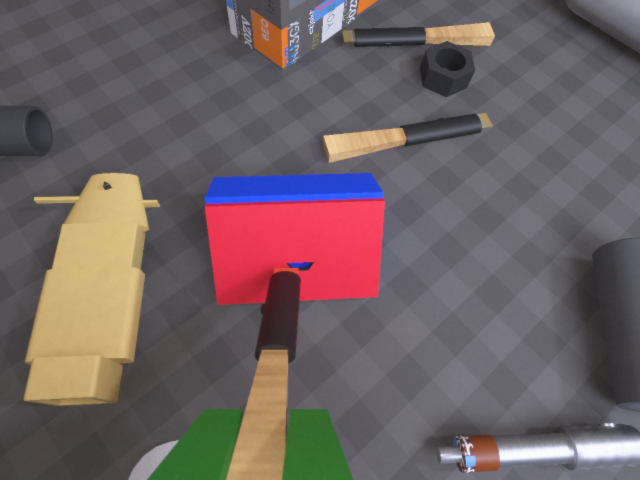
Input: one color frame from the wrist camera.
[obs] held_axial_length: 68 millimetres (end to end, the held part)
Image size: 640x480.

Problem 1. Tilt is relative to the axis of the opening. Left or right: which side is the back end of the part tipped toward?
Left
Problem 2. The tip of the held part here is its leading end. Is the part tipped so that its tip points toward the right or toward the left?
Its tip points toward the right.
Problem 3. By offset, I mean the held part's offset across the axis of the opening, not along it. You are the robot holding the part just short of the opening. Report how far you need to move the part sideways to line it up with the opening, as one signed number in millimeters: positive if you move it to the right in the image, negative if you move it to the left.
+4.2 mm
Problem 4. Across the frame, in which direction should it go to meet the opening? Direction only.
right
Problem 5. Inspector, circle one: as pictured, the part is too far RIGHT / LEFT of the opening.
Left
